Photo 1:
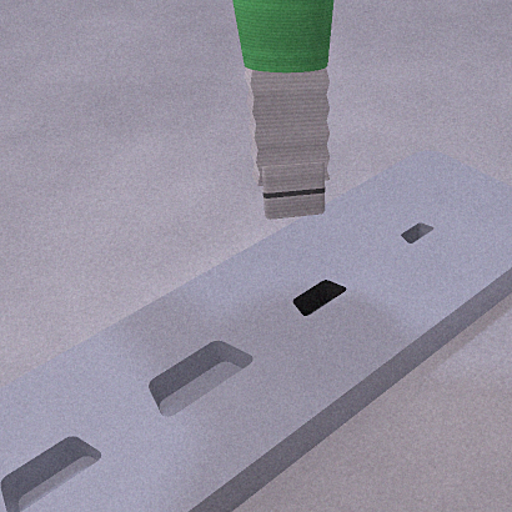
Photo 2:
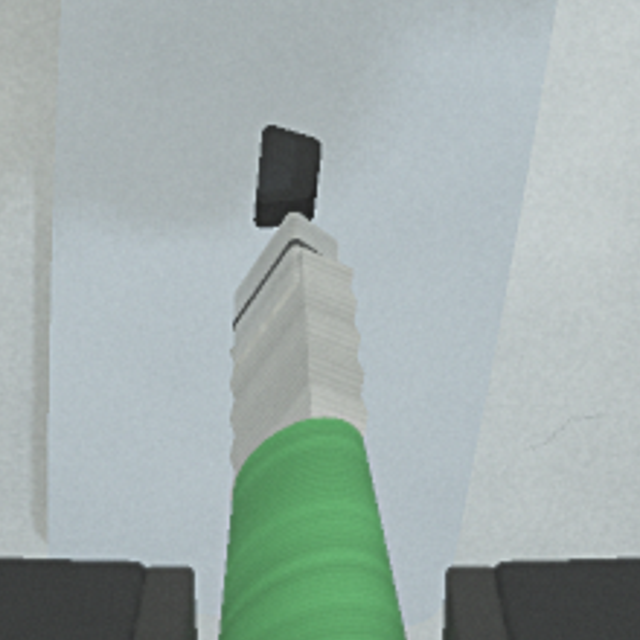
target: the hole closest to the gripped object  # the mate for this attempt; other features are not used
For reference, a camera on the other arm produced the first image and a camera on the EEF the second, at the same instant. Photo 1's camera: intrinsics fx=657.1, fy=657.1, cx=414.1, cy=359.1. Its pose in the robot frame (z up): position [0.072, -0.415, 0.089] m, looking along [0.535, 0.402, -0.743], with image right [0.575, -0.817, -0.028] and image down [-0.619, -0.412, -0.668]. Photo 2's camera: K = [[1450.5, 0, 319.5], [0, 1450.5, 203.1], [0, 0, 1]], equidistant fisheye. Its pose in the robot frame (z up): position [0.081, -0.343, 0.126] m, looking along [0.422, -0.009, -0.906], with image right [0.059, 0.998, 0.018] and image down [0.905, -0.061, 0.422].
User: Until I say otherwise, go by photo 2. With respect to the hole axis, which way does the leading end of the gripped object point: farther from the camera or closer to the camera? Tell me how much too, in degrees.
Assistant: closer, 11.6°
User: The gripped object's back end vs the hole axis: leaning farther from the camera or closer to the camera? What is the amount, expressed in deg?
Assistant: farther, 11.6°
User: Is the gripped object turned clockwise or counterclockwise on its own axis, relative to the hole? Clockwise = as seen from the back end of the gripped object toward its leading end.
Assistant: clockwise
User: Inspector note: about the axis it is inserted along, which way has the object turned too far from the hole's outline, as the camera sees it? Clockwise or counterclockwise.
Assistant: clockwise
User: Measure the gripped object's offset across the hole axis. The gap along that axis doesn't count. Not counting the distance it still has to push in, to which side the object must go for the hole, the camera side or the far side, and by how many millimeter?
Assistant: To the far side, 1.8 mm.
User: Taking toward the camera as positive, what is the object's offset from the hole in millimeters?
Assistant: 1.8 mm
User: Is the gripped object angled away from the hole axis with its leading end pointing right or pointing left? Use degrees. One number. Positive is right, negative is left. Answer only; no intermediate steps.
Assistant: -1.7
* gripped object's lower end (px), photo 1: [292, 210]
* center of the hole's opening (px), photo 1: [317, 296]
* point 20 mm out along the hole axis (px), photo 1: [300, 205]
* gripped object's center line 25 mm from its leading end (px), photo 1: [285, 42]
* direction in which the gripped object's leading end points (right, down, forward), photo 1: [-0.08, 0.79, 0.61]
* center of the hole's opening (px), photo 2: [287, 179]
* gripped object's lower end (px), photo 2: [288, 263]
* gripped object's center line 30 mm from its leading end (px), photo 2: [302, 570]
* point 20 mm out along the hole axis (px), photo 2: [287, 285]
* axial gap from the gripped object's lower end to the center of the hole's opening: 19.9 mm
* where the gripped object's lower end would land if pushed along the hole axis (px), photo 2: [288, 160]
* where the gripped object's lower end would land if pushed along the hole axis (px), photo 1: [310, 301]
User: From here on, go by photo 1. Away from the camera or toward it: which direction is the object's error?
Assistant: Toward the camera.
